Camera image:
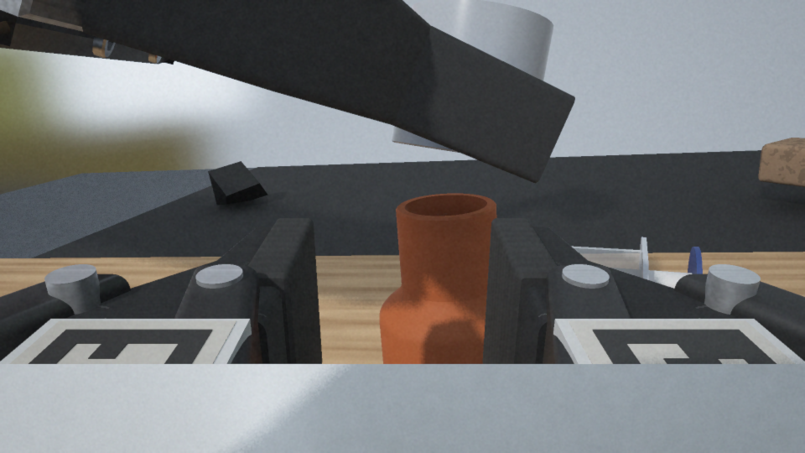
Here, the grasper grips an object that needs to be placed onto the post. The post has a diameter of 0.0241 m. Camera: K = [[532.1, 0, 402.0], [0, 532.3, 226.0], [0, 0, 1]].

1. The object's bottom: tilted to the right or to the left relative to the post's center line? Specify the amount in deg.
12 deg left

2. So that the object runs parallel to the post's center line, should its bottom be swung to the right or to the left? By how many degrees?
12 deg right
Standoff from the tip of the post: 14.6 mm
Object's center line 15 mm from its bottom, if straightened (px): (456, 77)
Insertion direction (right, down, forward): [0.07, 0.96, 0.28]
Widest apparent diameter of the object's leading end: 138 px
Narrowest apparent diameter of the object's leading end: 1 px
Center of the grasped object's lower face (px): (459, 152)
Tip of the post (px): (445, 204)
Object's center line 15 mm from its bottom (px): (471, 78)

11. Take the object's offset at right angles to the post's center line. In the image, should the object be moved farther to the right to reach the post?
No

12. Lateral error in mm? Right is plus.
3.6 mm
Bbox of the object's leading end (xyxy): [391, 141, 528, 162]

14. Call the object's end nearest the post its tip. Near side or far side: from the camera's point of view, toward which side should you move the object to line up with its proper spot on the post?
Far side

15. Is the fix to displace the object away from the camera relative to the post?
Yes
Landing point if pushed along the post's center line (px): (461, 219)
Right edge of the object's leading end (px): (527, 162)
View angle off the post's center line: 76 deg

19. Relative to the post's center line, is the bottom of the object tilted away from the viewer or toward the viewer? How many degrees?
8 deg toward
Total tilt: 15 deg
